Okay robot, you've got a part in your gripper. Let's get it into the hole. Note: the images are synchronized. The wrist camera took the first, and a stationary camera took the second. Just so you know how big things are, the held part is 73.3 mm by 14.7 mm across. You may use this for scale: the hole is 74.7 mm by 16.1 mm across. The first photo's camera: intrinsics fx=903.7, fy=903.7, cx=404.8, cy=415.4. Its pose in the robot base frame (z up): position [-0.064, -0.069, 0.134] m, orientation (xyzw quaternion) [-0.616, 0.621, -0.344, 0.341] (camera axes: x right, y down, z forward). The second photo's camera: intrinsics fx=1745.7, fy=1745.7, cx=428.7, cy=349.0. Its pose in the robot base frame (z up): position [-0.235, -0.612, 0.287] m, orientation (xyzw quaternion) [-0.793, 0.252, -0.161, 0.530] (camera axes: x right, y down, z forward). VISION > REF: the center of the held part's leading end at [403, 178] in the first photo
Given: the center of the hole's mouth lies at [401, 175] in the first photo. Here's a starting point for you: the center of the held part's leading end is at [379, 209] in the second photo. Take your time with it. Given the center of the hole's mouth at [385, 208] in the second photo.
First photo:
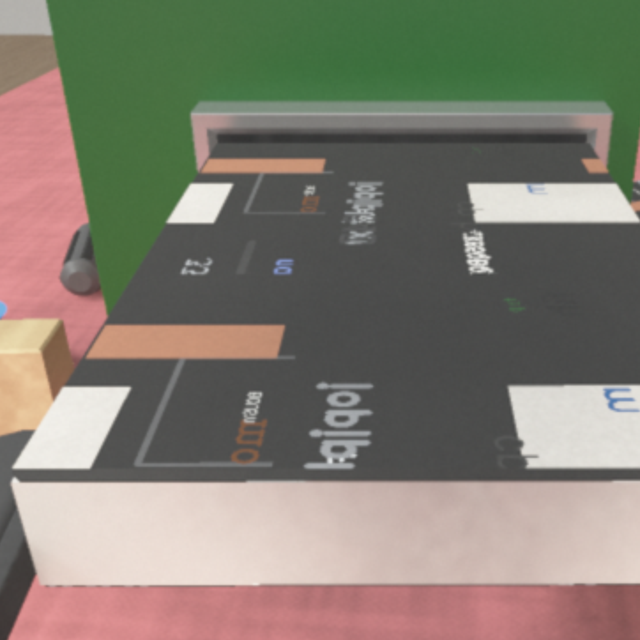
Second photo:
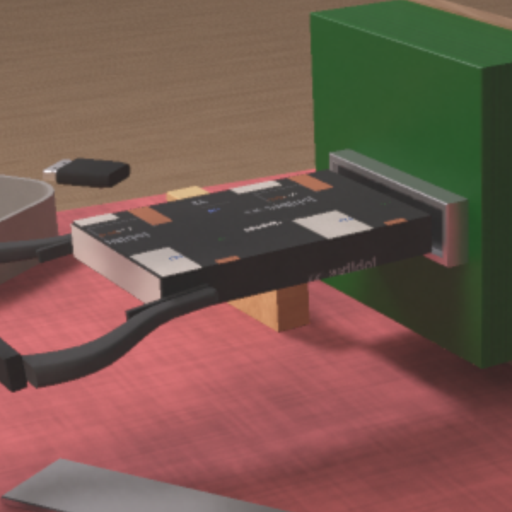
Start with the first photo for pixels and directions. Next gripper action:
It's lined up and straight, so guide it straight in.
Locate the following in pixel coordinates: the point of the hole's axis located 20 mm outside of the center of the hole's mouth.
[401, 208]
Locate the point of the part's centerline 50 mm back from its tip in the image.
[403, 278]
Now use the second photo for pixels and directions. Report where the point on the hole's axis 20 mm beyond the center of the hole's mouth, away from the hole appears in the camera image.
[341, 217]
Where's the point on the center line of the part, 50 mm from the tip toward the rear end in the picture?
[267, 233]
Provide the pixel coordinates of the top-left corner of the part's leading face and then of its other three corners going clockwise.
[329, 170], [432, 216], [433, 249], [330, 202]
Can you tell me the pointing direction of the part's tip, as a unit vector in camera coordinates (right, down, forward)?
[0.82, -0.23, 0.52]
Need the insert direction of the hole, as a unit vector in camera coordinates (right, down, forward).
[0.83, -0.23, 0.52]
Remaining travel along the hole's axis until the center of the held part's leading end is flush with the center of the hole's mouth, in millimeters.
3.0 mm
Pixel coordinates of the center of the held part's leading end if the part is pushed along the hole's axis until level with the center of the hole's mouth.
[386, 207]
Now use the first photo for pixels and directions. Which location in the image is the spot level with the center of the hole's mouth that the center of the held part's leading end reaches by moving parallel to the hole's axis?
[403, 174]
